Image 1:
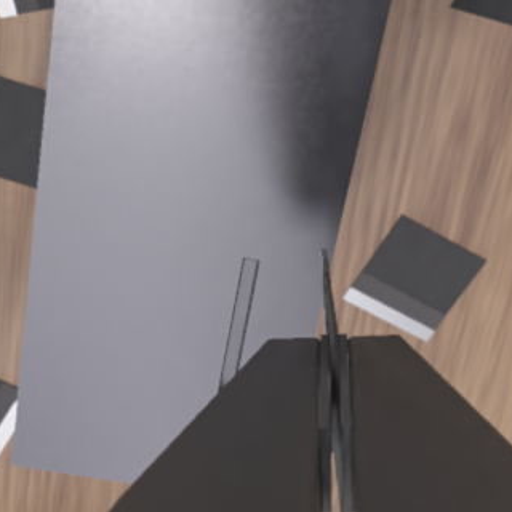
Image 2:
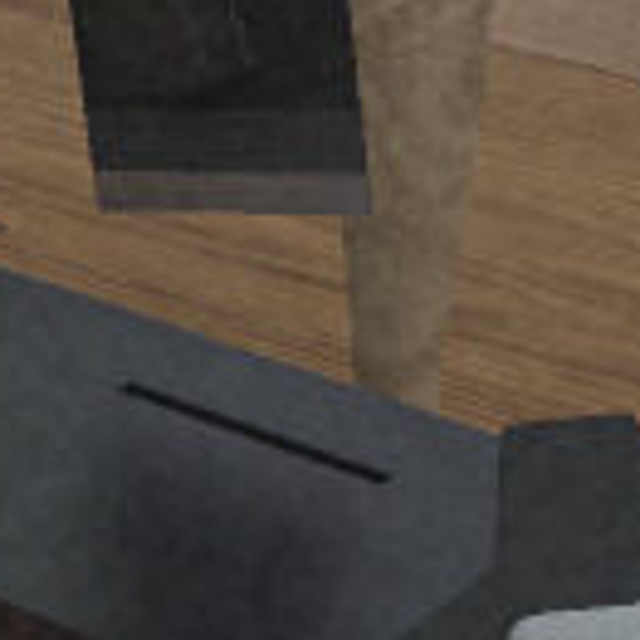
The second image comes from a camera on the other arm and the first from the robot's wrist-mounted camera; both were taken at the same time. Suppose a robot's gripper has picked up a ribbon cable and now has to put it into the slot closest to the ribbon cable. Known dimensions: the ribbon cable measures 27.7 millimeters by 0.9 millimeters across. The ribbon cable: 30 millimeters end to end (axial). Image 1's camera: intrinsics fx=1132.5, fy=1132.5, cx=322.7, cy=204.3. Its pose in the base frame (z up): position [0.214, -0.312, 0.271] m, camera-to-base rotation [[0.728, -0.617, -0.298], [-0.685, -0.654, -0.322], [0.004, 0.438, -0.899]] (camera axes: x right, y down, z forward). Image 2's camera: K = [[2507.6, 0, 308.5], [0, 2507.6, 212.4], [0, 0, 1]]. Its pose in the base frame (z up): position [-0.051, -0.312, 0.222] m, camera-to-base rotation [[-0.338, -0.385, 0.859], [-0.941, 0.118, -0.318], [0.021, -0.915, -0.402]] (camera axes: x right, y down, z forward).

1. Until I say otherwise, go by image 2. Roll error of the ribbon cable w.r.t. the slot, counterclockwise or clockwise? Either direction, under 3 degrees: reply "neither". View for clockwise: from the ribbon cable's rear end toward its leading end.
Counterclockwise

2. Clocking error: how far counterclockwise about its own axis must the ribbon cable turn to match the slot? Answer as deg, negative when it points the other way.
-13
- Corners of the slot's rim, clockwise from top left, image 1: (244, 259), (258, 261), (229, 409), (216, 407)
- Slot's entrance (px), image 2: (250, 429)
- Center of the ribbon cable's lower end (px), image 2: (232, 212)
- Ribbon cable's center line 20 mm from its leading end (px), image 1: (335, 396)
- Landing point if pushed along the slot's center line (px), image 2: (231, 343)
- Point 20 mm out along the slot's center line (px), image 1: (227, 410)
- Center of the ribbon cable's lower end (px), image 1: (327, 336)

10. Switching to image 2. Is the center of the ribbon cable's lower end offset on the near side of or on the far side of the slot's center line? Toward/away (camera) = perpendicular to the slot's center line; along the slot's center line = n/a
Far side

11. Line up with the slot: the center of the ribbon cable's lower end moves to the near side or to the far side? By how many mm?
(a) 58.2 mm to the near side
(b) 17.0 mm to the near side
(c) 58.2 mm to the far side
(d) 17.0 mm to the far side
b
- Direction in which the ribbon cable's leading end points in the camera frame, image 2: [0.11, 0.95, 0.30]
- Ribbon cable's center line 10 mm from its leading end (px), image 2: (219, 108)
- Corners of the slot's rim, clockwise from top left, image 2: (115, 388), (130, 379), (393, 473), (379, 483)

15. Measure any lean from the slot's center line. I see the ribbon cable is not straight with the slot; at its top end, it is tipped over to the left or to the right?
It is tipped to the left.

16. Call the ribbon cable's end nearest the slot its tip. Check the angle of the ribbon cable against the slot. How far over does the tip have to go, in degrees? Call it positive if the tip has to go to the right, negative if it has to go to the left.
-7°
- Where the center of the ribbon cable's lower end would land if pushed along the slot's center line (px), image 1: (327, 290)
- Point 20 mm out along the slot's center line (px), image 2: (253, 224)
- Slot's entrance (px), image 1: (236, 337)

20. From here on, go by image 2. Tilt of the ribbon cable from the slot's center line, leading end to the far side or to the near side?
Near side

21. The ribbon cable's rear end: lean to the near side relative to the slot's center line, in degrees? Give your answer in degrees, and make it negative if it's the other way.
-6

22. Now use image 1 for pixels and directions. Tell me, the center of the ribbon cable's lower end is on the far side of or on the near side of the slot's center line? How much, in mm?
9.7 mm to the near side

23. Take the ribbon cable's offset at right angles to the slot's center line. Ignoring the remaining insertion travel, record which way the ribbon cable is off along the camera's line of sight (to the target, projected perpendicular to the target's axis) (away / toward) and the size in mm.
Toward, 9.7 mm

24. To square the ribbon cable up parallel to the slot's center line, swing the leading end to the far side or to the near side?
Near side

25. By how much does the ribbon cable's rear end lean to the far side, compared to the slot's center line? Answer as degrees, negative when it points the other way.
-10
